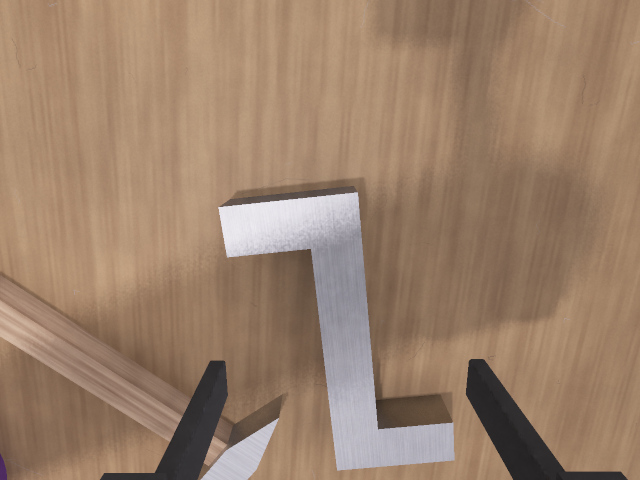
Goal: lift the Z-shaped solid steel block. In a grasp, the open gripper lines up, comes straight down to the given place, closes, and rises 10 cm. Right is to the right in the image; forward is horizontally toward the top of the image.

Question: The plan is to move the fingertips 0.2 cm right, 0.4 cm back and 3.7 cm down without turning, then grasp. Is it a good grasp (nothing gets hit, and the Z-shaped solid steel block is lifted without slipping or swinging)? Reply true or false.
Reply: true
